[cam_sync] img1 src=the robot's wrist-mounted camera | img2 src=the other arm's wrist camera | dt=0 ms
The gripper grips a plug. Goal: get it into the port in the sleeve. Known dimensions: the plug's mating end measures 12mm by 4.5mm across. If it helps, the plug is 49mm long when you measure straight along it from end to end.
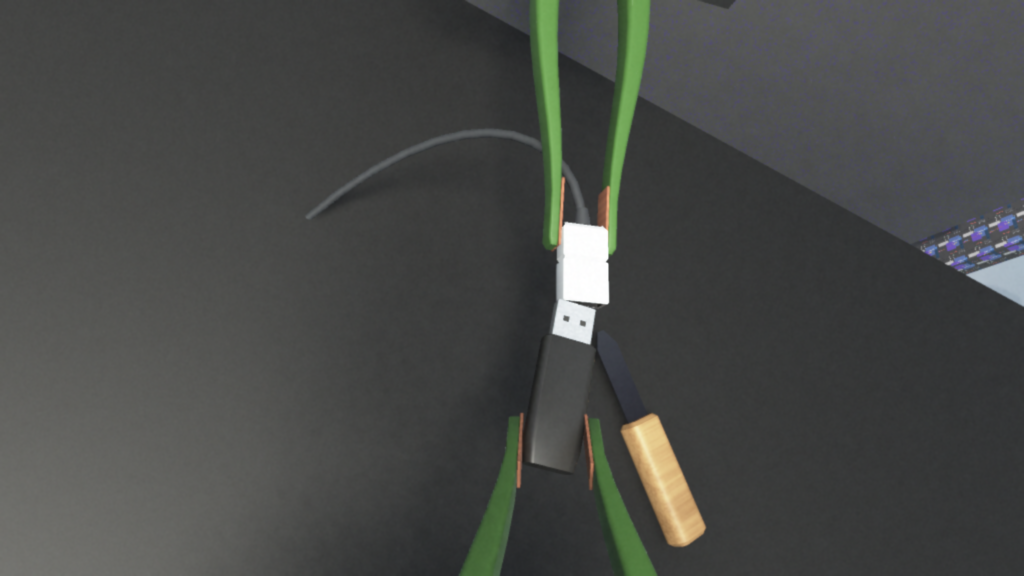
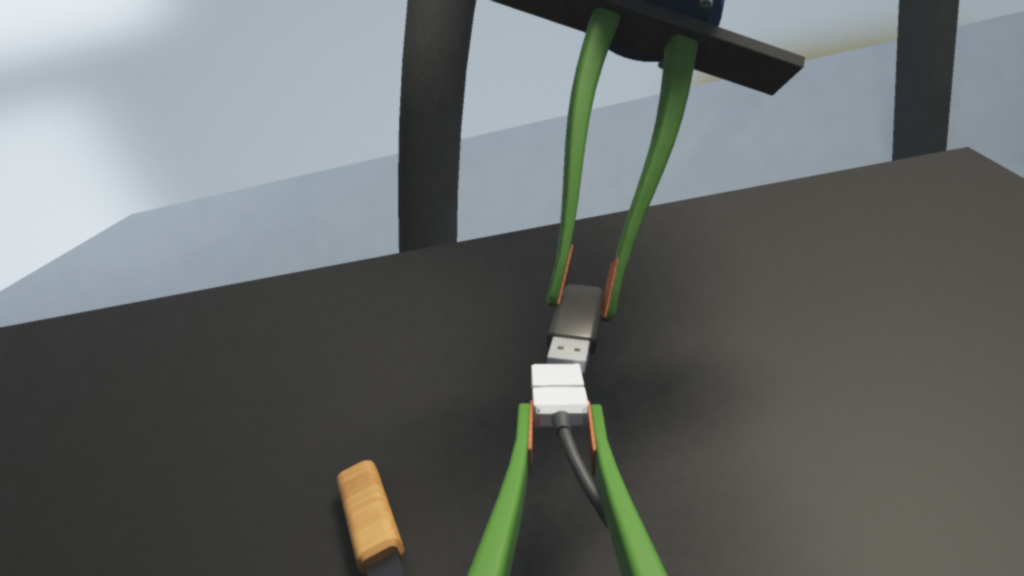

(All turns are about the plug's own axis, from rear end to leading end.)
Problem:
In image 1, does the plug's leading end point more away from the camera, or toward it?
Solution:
Away
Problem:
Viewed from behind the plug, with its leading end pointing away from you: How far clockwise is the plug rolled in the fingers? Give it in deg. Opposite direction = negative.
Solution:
17
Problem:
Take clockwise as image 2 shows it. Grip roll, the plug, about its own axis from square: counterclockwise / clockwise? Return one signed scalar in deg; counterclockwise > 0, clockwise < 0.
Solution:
17
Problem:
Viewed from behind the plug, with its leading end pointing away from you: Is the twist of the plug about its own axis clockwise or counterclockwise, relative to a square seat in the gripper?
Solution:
Clockwise
